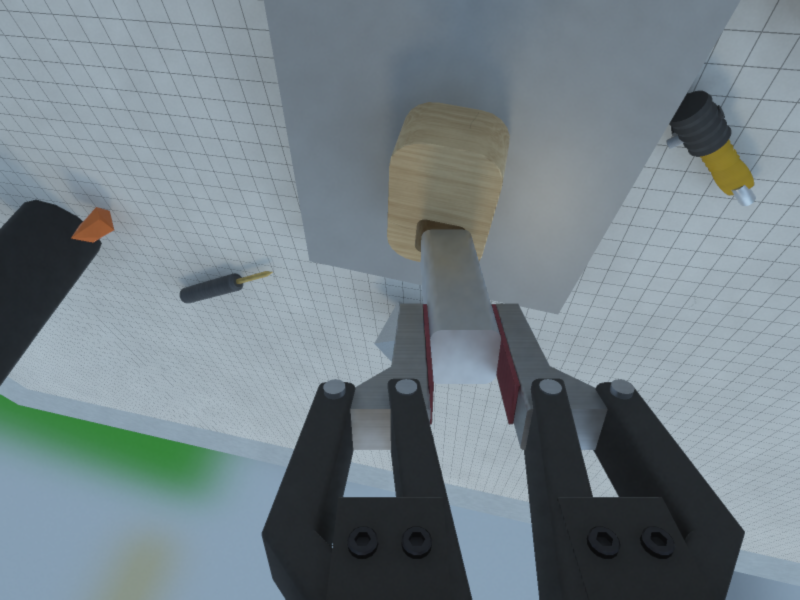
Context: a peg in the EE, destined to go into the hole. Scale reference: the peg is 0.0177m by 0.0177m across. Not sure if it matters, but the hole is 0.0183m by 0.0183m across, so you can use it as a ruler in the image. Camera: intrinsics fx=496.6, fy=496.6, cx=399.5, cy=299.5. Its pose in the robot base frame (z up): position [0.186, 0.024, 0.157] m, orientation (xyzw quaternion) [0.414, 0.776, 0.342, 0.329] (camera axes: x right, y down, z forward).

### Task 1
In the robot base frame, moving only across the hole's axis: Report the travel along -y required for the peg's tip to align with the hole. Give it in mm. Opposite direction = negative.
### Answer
2.5
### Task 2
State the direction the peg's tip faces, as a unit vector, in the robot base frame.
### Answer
[0.45, -0.01, -0.89]
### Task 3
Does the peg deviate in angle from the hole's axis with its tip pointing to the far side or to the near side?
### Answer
far side
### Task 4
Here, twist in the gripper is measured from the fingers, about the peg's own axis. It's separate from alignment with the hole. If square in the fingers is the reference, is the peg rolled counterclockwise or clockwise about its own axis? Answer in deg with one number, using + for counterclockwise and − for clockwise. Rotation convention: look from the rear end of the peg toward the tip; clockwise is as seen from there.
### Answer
0
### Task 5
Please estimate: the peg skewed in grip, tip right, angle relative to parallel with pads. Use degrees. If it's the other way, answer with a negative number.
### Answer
0
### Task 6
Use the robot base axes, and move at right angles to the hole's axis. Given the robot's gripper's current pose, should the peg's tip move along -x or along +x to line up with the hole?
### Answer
+x
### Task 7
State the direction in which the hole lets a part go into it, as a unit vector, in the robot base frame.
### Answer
[0.00, 0.00, -1.00]
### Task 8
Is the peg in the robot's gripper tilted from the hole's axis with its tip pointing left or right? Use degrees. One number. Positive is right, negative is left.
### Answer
-10
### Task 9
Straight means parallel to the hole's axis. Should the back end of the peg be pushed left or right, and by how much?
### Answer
Left, 10°
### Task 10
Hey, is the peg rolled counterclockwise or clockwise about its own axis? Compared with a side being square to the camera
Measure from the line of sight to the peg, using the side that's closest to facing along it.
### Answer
clockwise
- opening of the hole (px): (440, 240)
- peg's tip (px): (445, 252)
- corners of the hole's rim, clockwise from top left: (417, 217), (468, 228), (461, 260), (414, 250)
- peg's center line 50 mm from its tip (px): (460, 335)
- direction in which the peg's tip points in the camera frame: [0.00, -0.53, 0.85]
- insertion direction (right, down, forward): [0.23, -0.80, 0.55]
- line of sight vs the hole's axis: 49°
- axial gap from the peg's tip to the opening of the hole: 5.7 mm
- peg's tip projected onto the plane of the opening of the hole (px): (448, 240)
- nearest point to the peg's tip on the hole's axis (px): (437, 251)
